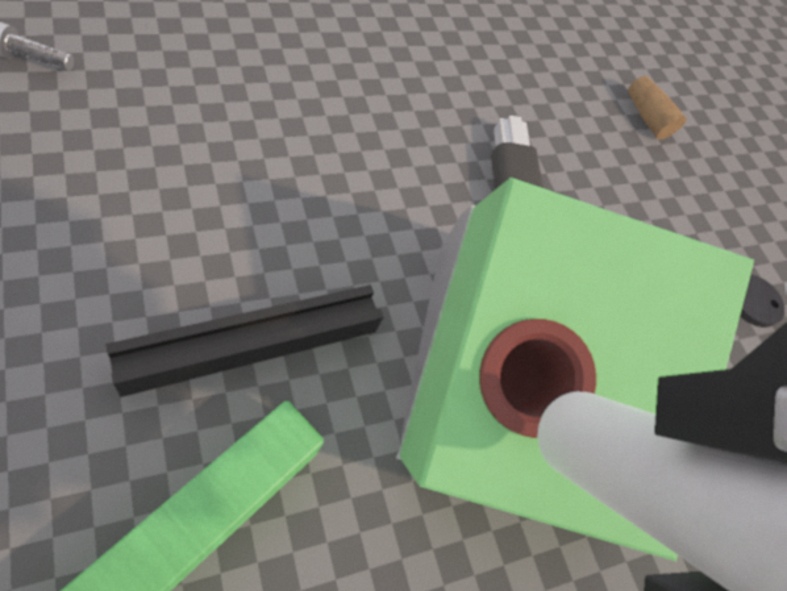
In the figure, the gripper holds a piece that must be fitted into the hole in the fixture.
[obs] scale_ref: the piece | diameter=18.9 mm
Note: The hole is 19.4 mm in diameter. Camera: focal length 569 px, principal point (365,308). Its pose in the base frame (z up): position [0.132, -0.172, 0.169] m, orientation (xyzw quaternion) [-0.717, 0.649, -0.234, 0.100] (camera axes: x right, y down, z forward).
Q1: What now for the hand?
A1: Tilt the piece's rear end 3 degrees up in the image, pivoting on its tip. Shift the piece 10.1 mm up in the image and 5.8 mm toward the camera. Then push it straight in.

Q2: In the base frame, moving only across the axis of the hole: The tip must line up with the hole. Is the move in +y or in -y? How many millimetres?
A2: 4.3 mm +y

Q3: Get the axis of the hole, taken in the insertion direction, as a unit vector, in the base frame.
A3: [0.41, -0.08, -0.91]

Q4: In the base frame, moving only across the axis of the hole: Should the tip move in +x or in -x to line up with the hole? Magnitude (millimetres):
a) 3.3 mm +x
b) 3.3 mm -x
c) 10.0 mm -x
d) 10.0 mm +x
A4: d

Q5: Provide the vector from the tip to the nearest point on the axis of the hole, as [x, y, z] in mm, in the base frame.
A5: [10.0, 4.3, 4.2]

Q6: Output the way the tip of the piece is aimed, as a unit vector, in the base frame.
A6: [0.47, -0.06, -0.88]
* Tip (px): (579,434)
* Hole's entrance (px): (540,378)
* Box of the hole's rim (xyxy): [502, 339, 577, 417]
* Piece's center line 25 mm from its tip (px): (645,467)
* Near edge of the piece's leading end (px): (539,423)
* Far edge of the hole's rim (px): (576,388)
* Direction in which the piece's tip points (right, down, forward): [-0.10, -0.01, 1.00]
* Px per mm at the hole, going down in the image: 4.1
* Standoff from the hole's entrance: 14.4 mm
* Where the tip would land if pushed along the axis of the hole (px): (552,424)
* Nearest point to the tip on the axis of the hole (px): (565,383)
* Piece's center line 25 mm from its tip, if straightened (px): (644,459)
